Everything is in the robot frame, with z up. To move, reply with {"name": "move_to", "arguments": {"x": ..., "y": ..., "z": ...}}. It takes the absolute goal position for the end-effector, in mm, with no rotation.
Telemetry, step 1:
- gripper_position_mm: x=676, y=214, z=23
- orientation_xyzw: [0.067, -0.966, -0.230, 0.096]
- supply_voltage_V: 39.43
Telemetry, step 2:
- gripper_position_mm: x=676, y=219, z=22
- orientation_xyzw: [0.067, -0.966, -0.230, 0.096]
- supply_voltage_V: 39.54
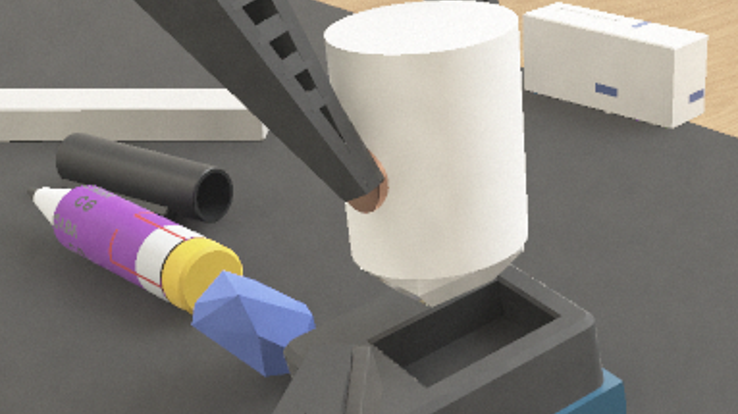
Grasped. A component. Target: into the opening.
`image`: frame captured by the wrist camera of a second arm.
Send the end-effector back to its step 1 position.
{"name": "move_to", "arguments": {"x": 676, "y": 214, "z": 23}}
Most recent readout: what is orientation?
[0.067, -0.966, -0.230, 0.096]
